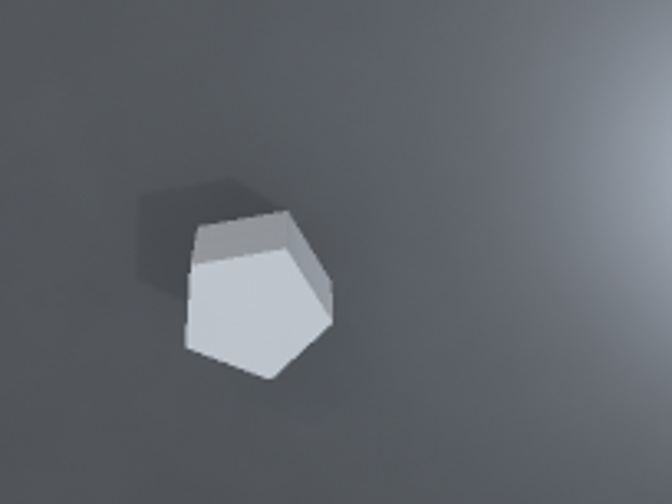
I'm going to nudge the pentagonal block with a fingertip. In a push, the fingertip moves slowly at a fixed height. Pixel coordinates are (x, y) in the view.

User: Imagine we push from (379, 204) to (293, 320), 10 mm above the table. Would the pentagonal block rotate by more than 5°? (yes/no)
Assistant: yes
